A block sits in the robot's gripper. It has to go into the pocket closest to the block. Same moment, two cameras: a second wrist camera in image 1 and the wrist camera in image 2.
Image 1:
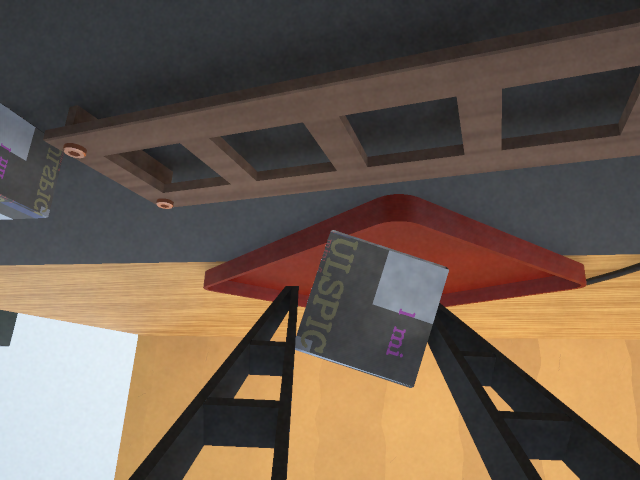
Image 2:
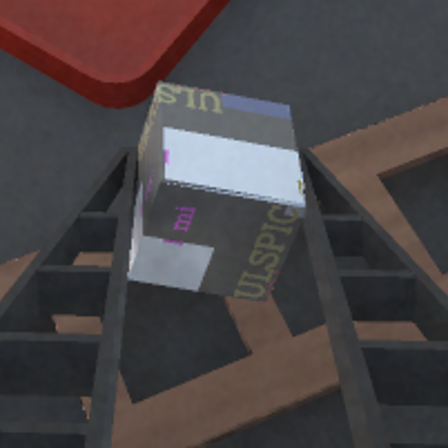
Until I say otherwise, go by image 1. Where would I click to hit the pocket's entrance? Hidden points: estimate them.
(405, 136)
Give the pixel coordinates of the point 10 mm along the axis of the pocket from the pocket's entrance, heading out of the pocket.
(406, 174)
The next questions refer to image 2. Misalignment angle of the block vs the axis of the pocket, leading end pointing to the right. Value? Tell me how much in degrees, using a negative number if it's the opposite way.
-15
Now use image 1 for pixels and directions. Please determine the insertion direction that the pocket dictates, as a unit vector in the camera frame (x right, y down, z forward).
[0.05, -0.95, 0.31]
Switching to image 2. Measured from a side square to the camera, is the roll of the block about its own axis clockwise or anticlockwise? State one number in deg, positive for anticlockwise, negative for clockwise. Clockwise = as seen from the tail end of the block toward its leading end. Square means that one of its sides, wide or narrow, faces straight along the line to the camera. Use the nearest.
18
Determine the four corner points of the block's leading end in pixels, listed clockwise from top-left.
(131, 178), (250, 199), (262, 301), (129, 279)
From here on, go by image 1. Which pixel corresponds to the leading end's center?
(381, 252)
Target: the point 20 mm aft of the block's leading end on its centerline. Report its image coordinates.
(354, 337)
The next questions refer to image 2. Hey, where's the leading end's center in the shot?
(193, 236)
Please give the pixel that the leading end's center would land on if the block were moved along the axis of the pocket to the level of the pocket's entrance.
(194, 306)
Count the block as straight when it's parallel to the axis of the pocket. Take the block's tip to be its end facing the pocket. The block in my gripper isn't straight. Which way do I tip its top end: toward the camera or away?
Toward the camera.
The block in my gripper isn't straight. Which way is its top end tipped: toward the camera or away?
Away from the camera.
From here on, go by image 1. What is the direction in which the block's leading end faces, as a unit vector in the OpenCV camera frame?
[0.31, -0.95, 0.09]
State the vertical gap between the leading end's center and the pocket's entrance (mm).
28 mm
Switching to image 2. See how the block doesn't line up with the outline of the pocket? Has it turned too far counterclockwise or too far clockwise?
clockwise
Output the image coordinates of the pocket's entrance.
(167, 319)
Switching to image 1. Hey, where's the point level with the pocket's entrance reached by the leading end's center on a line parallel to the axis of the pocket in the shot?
(381, 141)
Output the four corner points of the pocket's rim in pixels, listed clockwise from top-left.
(338, 116), (456, 96), (464, 155), (367, 167)
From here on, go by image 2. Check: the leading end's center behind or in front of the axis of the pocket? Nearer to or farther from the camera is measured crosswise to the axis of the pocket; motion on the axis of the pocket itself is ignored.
behind
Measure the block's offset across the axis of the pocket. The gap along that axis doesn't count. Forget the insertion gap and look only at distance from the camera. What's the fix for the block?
Move it toward the camera.
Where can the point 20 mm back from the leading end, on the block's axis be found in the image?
(222, 159)
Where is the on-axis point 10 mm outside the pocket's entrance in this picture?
(166, 296)
